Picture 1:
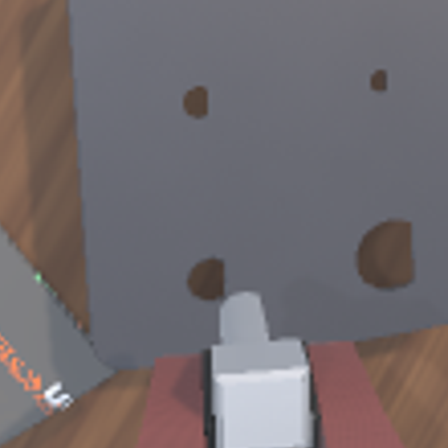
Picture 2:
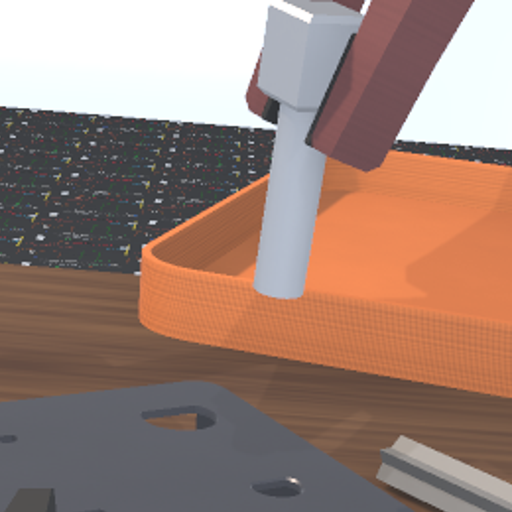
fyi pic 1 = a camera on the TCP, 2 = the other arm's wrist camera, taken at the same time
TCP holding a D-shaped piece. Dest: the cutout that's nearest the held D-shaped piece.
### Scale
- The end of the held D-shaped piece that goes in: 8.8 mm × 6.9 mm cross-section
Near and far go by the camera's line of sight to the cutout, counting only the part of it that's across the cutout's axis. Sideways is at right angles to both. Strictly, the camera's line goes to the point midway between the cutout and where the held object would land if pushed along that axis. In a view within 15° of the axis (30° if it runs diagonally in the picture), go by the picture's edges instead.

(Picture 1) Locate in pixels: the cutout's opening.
[211, 281]

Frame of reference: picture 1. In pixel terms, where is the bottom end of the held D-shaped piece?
[245, 316]

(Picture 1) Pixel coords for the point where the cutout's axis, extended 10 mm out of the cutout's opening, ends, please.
[217, 293]

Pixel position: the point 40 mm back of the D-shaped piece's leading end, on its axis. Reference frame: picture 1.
[260, 399]

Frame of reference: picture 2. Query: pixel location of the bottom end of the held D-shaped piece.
[278, 289]

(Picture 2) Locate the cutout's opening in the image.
[277, 485]

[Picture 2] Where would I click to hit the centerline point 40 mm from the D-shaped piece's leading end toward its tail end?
[316, 48]

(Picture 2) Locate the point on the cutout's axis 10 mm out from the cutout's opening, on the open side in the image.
[282, 435]

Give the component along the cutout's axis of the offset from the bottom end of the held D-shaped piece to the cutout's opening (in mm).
36.9 mm

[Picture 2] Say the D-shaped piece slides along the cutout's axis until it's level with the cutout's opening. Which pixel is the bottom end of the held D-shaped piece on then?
[259, 485]

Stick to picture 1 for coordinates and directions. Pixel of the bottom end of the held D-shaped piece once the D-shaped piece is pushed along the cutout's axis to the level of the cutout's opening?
[216, 266]

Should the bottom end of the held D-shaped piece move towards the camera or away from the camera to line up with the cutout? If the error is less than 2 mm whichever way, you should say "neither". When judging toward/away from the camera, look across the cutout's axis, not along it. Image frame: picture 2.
neither

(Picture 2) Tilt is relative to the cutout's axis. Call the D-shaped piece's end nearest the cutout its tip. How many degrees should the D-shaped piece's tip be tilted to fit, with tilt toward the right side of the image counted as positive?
3.5°

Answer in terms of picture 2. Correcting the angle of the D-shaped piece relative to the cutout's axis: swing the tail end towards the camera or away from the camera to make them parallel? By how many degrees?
Away, 4.7°

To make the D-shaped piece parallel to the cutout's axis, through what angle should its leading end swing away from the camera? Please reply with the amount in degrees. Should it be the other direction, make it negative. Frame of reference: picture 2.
-4.7

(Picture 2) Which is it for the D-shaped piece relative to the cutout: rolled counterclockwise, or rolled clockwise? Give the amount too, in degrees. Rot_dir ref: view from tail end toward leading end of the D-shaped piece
Clockwise, 0.5°

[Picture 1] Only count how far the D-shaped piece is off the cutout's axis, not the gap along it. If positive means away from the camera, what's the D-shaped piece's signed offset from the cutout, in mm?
-2.3 mm

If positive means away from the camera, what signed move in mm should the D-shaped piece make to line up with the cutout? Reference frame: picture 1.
+2.3 mm
